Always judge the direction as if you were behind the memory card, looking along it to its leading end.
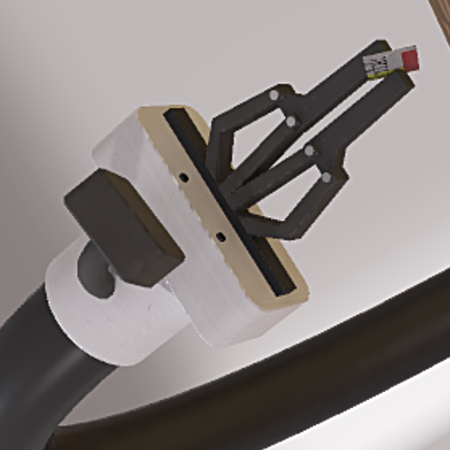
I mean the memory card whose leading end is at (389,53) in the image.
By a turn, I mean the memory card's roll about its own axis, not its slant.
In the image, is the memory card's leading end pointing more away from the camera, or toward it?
toward

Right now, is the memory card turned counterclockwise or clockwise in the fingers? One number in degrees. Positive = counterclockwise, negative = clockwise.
20
